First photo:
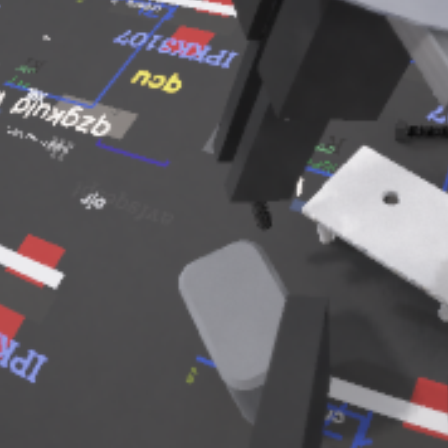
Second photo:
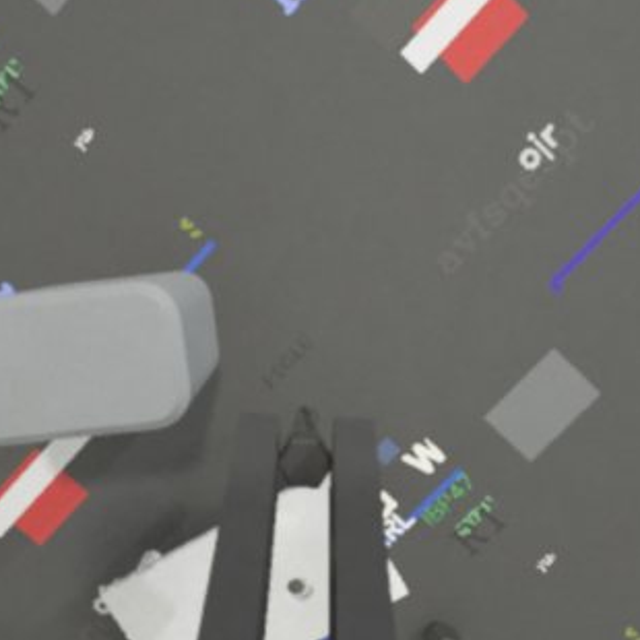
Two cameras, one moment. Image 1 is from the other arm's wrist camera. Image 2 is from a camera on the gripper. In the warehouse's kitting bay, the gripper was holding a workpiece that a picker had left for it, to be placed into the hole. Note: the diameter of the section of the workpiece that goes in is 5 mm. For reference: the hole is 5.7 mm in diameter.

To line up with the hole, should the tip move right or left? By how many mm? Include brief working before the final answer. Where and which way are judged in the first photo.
Tip at (265, 223), hole at (391, 197)
Gap along the axis ≈ 7.2 mm
Pushed straight in, it lands at (267, 236)
Its miss has a component of 125.8 px left
Scale that way ≈ 3.05 px/mm
Offset = 125.8 / 3.05 = 41.2 mm
=> right, 41.2 mm
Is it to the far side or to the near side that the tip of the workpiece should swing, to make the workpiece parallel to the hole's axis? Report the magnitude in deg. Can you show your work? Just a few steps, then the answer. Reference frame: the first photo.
If it were straight, the workpiece would be seen about 34° from end-on
It's seen about 32° from end-on
Its back end leans 34 - 32 = 2° to the near side, so its tip points to the far side
=> near side, 2°
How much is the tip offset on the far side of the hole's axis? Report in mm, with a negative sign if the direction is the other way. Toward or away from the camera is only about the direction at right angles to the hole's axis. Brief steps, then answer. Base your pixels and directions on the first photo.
The first photo: tip at (265, 223), hole at (391, 197)
The second photo: tip at (307, 417), hole at (298, 590)
Let g be the gap along the axis, d the offset away from the first photo's camera, and s the offset to the right in the first photo
s ≈ -41.2 mm
In the first photo it looks -11.7 mm out along the axis: 0.58 g + 0.8 d + 0.14 s = -11.7
In the second photo it looks 1.3 mm across the axis (right is positive): 0.95 d - 0.32 s = 1.3
Solving: g = 7.0 mm, d = -12.5 mm
=> -12.5
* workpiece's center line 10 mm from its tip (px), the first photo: (259, 206)
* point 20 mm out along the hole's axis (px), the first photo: (394, 160)
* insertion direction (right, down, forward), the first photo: [-0.04, 0.56, 0.83]
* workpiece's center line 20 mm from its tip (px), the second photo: (305, 443)
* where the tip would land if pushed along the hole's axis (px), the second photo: (306, 407)
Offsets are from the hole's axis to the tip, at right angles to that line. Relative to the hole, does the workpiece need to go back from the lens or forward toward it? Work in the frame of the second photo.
Back from the lens, 43.1 mm.
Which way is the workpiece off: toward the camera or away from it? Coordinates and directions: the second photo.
Toward the camera, 43.1 mm.
